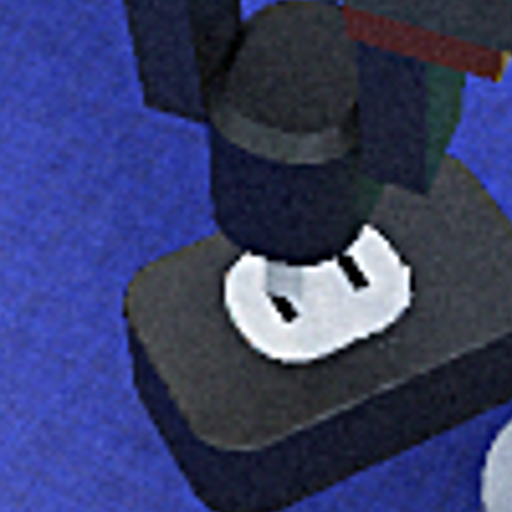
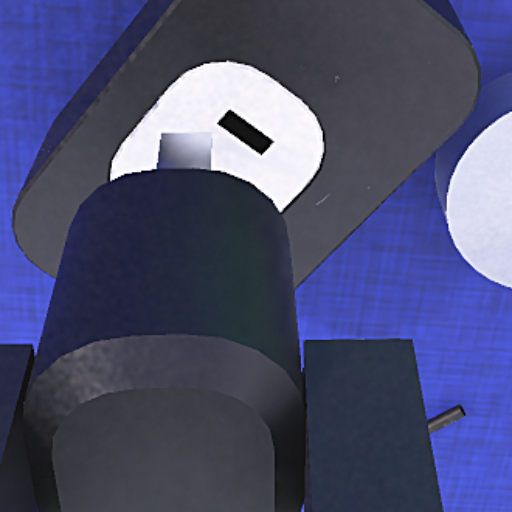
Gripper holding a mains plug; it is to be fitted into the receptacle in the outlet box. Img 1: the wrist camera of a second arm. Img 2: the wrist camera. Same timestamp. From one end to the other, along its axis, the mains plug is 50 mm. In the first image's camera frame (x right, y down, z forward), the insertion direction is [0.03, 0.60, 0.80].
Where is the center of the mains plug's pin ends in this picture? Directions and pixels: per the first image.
[299, 262]
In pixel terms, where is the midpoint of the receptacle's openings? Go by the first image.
[317, 287]
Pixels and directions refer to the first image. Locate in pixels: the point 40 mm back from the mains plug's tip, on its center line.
[301, 108]
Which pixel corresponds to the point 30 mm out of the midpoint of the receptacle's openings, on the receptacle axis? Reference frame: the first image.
[316, 171]
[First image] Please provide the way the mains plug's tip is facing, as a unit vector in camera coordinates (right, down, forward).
[0.01, 0.57, 0.82]
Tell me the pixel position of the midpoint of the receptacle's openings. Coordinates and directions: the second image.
[216, 165]
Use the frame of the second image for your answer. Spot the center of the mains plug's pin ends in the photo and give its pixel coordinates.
[189, 179]
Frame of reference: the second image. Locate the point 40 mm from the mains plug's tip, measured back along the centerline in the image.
[173, 405]
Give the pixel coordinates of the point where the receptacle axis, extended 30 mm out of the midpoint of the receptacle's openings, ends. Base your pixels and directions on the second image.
[202, 302]
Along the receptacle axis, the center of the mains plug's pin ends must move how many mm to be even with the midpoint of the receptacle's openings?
4.5 mm
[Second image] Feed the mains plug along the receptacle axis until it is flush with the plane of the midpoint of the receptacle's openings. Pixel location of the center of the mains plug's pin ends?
[191, 162]
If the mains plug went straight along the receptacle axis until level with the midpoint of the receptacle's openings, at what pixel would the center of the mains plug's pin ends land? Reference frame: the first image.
[299, 279]
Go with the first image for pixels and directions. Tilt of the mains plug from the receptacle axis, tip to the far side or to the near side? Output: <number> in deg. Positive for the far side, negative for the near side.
2
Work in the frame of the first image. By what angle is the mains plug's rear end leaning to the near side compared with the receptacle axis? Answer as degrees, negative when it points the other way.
2
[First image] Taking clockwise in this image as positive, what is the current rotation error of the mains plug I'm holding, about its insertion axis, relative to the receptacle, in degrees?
-39°
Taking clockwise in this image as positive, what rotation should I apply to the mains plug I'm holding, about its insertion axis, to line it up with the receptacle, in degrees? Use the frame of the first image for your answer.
+39°
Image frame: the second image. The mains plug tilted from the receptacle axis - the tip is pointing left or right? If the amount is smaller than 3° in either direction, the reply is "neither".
neither
